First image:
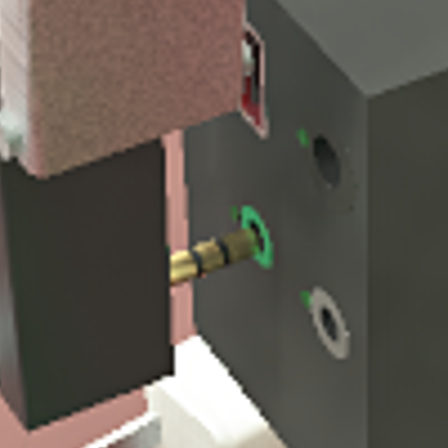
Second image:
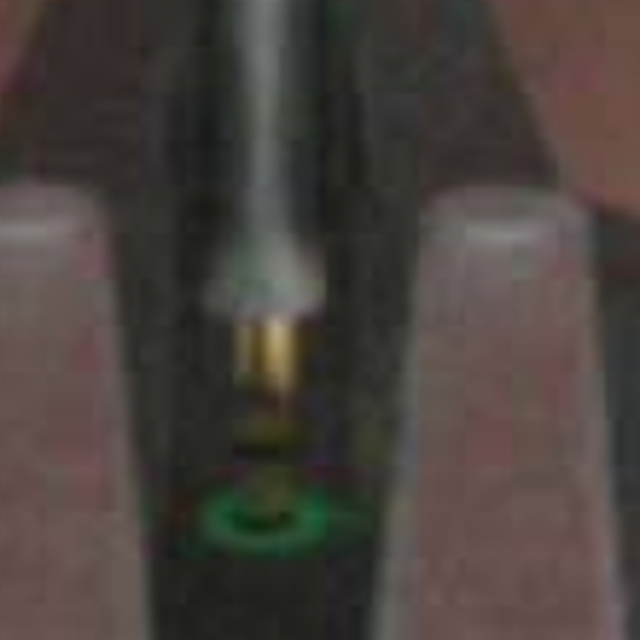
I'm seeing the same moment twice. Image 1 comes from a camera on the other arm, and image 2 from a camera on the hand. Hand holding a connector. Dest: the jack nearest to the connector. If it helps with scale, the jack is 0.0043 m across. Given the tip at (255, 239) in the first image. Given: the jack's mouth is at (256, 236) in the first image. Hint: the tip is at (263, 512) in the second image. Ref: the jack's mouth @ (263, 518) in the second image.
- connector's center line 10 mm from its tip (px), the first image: (180, 268)
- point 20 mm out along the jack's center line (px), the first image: (103, 294)
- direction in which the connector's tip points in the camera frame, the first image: [0.85, -0.37, 0.37]
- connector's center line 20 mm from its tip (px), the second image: (264, 200)
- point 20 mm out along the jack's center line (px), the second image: (264, 205)
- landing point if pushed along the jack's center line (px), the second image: (263, 514)
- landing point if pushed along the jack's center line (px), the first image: (256, 239)
